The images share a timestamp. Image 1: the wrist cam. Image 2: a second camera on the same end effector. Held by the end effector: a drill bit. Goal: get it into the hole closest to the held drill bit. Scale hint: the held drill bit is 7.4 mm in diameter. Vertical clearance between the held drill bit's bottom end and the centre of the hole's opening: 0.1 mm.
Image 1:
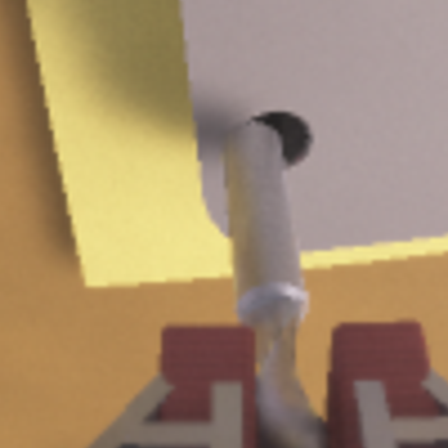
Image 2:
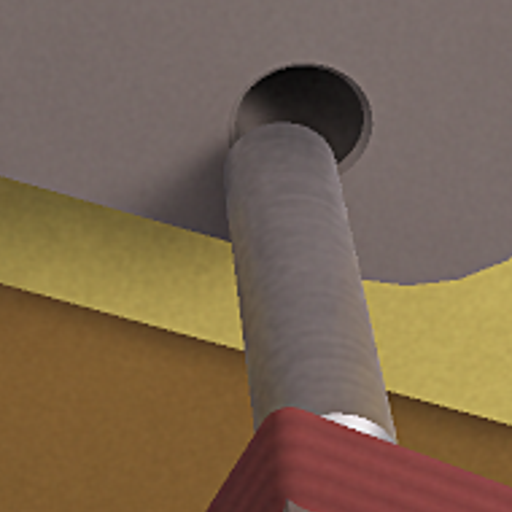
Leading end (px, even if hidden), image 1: (250, 142)
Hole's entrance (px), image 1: (275, 141)
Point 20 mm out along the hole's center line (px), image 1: (292, 248)
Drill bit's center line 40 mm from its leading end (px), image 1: (282, 390)
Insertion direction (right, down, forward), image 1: [-0.06, -0.48, 0.88]
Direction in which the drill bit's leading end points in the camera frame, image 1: [-0.06, -0.48, 0.88]
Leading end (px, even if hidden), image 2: (278, 165)
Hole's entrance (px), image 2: (300, 126)
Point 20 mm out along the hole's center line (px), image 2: (337, 317)
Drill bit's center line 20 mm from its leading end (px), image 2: (311, 360)
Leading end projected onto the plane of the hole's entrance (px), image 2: (278, 163)
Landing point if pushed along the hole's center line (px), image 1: (250, 141)
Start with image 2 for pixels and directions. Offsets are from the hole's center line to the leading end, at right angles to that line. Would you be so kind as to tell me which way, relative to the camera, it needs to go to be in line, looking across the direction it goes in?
Toward the camera
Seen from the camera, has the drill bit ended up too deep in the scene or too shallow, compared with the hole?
Too deep
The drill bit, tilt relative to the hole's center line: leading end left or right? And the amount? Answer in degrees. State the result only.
0.0°
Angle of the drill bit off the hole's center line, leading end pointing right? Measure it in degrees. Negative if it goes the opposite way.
0.0
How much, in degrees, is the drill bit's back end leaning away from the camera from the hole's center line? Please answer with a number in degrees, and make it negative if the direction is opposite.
0.0
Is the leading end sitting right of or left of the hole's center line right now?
Left
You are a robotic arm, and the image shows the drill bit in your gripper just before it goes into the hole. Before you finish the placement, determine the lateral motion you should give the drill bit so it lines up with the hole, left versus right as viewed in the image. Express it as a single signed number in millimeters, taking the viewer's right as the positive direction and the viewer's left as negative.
+1.9 mm
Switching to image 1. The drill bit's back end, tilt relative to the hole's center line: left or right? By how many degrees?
0.0°
